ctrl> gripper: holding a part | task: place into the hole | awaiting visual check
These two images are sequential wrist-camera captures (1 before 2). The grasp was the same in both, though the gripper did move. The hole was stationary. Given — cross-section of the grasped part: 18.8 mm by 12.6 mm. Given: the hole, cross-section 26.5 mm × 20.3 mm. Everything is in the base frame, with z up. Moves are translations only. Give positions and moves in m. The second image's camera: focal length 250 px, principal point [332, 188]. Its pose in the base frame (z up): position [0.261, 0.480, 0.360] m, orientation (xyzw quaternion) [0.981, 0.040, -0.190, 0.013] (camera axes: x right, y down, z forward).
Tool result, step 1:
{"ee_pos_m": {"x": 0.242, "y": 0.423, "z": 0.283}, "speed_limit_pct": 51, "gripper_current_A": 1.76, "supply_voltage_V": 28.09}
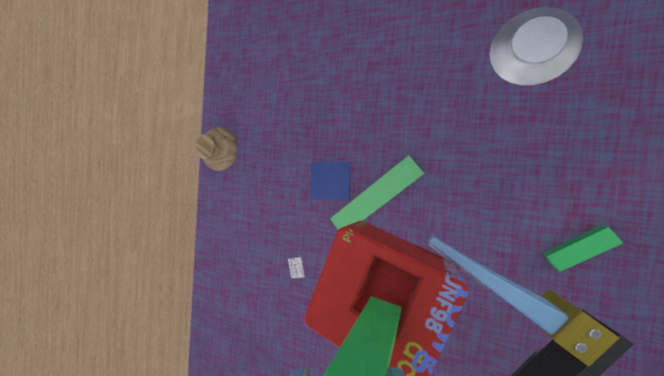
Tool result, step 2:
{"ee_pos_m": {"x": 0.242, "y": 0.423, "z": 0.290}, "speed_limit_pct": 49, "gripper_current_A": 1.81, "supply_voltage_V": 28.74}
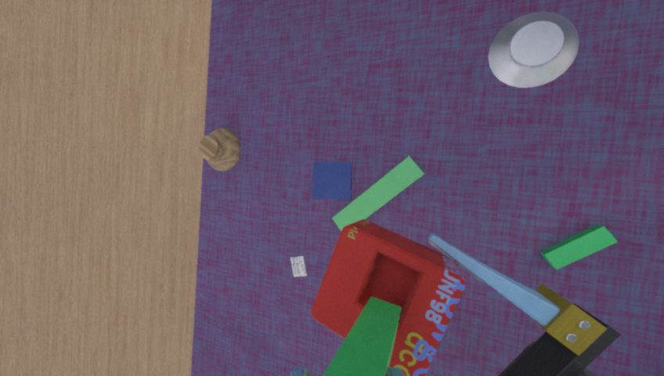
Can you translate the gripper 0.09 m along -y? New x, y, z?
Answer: {"x": 0.242, "y": 0.333, "z": 0.290}

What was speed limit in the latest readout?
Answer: 49%

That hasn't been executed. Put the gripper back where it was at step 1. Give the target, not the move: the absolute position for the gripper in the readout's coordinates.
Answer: {"x": 0.242, "y": 0.423, "z": 0.283}
